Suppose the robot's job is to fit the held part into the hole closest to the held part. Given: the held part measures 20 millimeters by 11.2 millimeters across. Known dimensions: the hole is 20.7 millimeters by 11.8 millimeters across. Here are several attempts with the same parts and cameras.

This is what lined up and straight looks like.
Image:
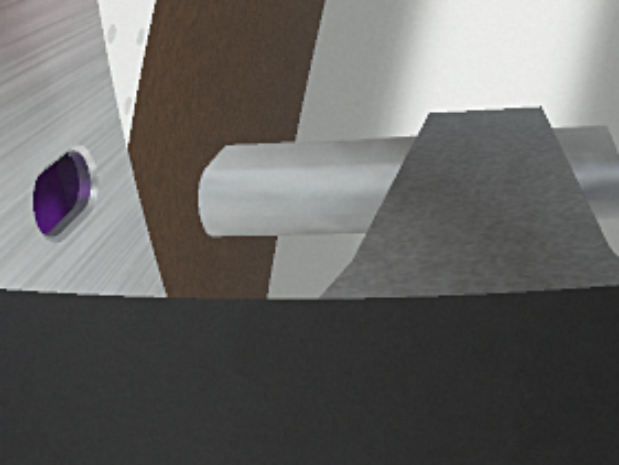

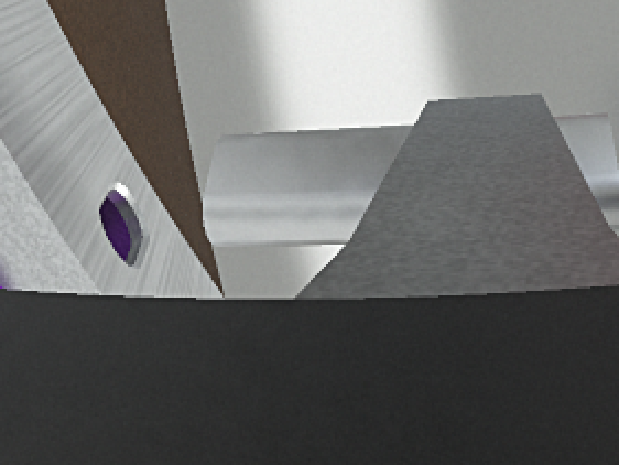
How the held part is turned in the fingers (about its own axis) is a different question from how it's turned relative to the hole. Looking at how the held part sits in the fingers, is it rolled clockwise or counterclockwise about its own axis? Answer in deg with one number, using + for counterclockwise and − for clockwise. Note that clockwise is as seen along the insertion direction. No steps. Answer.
+29
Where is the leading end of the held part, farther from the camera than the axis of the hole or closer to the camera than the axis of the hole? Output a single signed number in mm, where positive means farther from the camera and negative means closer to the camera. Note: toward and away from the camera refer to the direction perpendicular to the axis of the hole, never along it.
-10.3
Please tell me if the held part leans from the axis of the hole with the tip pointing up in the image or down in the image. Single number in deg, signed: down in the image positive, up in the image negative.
-24
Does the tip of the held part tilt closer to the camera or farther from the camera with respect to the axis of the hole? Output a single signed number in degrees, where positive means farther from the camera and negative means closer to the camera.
+12
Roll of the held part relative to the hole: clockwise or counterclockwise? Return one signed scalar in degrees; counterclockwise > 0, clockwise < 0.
+29
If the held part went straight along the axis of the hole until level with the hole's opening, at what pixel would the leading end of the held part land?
(114, 246)

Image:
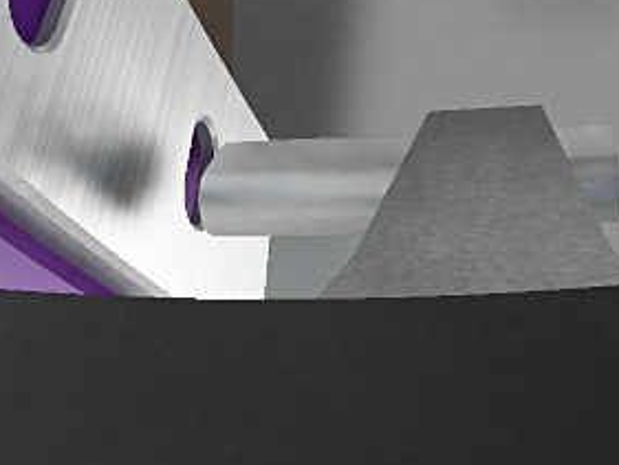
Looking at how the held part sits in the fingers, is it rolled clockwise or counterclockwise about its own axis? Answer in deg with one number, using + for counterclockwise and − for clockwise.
+4
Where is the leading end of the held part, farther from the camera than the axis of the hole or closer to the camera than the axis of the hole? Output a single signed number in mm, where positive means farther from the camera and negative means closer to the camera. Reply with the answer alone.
-14.1
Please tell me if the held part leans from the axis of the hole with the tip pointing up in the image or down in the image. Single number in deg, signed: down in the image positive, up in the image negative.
0
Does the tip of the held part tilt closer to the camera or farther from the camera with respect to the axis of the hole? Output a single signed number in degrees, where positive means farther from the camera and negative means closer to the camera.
0
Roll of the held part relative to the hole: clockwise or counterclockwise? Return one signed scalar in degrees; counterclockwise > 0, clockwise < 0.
-35
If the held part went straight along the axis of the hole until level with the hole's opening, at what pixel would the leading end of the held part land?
(170, 188)

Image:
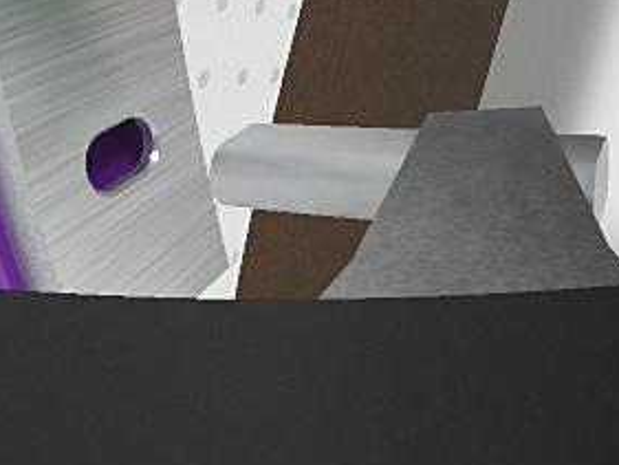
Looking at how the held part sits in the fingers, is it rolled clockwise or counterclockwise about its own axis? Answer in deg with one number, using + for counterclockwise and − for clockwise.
0
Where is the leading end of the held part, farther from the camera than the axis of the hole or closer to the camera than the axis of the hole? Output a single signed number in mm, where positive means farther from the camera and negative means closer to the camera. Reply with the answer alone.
-0.3
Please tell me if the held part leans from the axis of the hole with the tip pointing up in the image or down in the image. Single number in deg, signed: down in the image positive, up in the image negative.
0
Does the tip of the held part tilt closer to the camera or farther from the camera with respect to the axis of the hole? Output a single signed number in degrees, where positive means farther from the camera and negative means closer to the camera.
0
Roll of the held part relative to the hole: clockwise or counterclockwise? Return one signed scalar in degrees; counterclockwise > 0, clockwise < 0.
0
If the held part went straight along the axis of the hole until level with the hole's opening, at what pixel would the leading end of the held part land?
(123, 153)

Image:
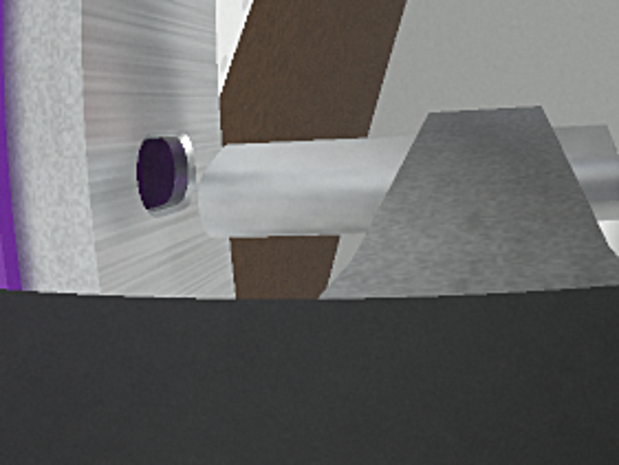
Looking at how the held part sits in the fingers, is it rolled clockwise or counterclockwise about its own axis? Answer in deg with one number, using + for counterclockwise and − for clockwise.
+1
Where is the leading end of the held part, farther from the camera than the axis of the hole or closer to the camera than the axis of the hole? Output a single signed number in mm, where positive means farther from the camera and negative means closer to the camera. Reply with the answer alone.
+1.8
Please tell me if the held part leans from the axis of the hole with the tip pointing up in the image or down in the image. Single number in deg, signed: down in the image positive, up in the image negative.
0
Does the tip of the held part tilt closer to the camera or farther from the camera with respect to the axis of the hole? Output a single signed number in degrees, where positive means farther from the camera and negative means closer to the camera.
0
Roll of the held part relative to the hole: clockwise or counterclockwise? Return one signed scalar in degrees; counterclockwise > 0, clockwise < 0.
+20
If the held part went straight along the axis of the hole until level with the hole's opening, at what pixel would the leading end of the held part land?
(174, 190)
